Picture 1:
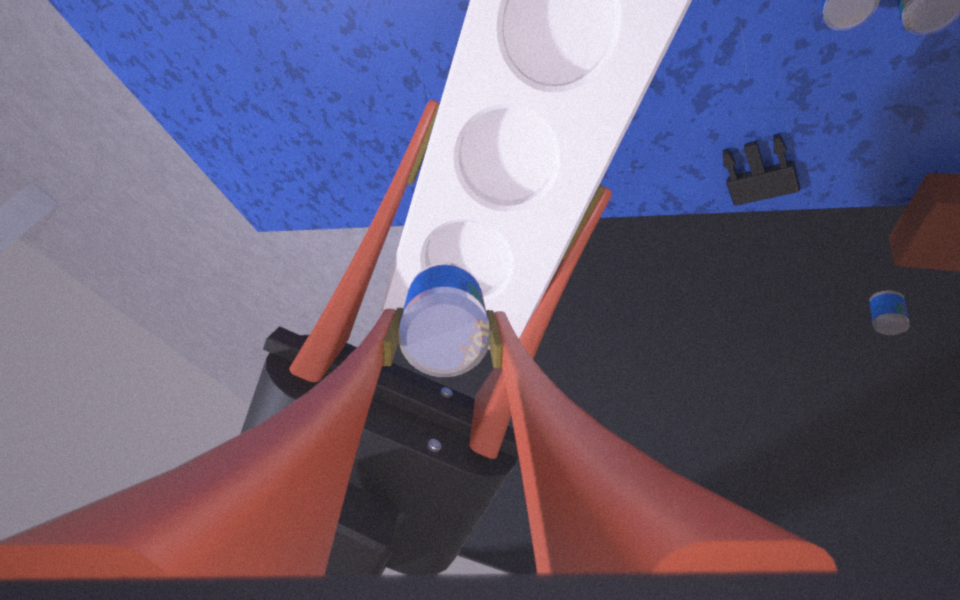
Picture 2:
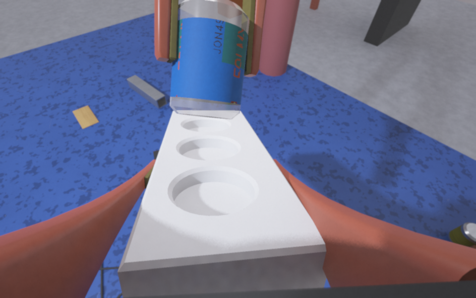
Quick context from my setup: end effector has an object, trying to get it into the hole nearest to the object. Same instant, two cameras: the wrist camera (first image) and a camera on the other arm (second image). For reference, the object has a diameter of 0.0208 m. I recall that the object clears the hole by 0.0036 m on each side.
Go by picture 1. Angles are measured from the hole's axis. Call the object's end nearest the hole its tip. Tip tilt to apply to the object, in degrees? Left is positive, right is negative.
-6°

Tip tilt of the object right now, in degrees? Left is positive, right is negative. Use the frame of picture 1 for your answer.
+6°

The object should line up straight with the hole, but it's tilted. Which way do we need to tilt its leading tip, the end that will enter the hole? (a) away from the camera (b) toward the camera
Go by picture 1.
b

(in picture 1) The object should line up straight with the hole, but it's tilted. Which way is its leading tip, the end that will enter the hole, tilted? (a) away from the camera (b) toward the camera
a

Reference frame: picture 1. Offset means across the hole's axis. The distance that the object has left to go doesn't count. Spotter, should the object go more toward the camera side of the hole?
No

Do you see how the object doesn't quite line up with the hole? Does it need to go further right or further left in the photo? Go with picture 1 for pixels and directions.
It needs to go further right.

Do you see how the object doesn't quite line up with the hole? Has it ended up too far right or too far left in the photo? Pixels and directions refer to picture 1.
It's ended up too far left.
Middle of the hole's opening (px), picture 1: (466, 263)
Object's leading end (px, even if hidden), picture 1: (445, 296)
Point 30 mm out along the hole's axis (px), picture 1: (450, 312)
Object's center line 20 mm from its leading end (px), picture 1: (444, 322)
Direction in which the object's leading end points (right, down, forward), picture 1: [-0.06, -0.33, 0.94]
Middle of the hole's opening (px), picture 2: (214, 186)
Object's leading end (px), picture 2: (204, 116)
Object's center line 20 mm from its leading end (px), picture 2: (210, 47)
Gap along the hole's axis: 0.024 m
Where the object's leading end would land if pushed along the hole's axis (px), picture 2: (205, 185)
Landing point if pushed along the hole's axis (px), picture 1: (458, 258)

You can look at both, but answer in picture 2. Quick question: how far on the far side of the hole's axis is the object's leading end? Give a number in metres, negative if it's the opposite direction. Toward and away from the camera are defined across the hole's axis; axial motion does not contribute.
0.001

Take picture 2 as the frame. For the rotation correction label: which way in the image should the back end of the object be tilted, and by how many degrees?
Left, 5°

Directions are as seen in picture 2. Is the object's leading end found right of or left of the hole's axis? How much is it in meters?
0.003 m left

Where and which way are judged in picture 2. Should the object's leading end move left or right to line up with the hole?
Right
